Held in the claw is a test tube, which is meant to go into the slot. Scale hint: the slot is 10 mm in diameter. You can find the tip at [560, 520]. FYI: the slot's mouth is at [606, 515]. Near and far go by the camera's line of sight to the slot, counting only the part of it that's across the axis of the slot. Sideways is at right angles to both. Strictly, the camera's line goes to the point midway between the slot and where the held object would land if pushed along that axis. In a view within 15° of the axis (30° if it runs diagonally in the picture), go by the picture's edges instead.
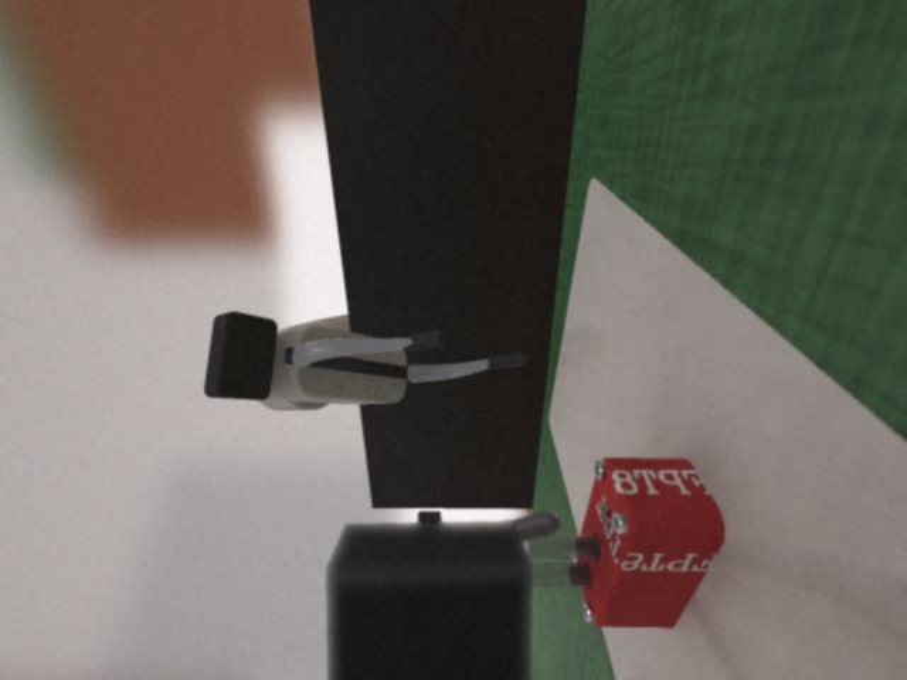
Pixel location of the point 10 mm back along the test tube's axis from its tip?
[531, 527]
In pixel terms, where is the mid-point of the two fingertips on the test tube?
[429, 543]
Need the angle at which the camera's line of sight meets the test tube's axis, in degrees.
87°
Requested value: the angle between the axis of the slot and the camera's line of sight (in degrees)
72°
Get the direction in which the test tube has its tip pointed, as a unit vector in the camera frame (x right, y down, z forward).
[0.96, -0.28, -0.09]
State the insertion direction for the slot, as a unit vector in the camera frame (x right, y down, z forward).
[1.00, 0.00, -0.03]
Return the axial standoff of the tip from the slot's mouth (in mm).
17 mm
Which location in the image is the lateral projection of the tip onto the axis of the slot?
[556, 515]
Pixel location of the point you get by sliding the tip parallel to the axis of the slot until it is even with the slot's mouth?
[611, 521]
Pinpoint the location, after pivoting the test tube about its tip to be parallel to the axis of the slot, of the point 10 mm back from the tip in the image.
[530, 520]
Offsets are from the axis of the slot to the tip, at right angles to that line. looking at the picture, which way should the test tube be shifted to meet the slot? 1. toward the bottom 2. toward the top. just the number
2
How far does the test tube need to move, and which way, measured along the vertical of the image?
2 mm toward the top
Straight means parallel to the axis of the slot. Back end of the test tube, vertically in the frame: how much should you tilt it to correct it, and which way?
13°, up
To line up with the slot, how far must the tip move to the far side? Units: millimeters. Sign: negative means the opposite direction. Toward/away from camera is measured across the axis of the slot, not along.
5
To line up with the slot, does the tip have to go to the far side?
Yes
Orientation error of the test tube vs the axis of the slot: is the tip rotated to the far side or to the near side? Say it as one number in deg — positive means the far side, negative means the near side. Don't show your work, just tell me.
-10
